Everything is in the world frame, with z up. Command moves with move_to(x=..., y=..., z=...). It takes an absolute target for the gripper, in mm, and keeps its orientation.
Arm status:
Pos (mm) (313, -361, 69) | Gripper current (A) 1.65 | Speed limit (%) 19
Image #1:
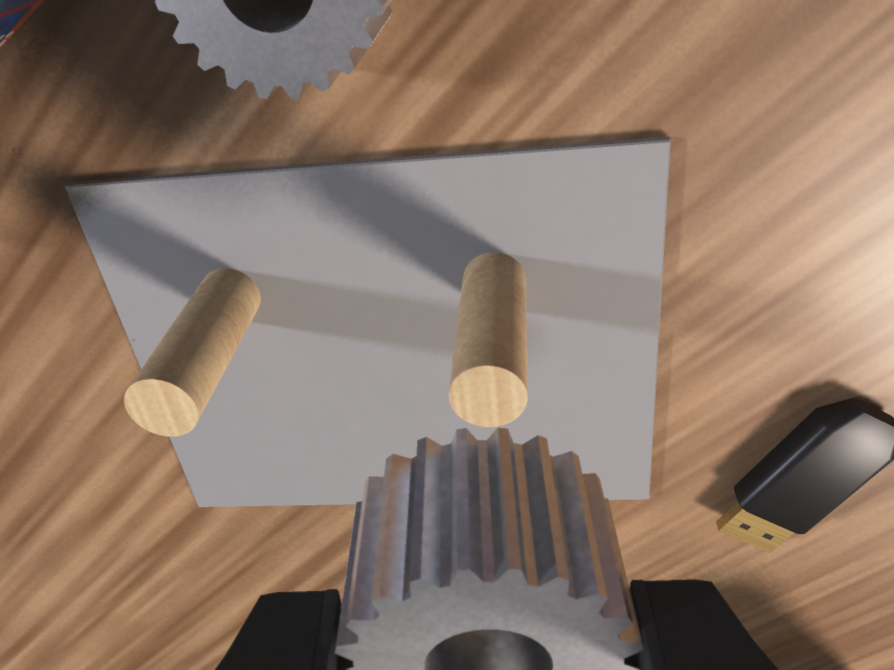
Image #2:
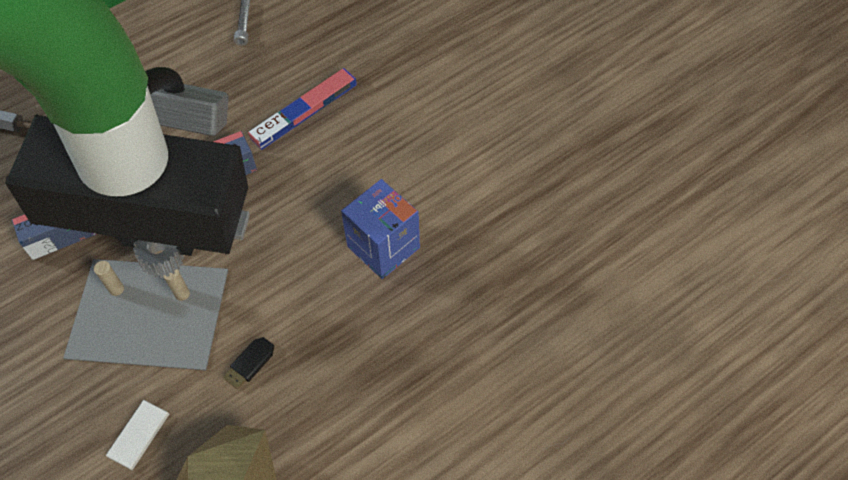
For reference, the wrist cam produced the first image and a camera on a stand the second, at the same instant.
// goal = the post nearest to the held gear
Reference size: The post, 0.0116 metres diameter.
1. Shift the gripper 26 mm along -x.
move_to(x=287, y=-361, z=69)
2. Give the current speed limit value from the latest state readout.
19%
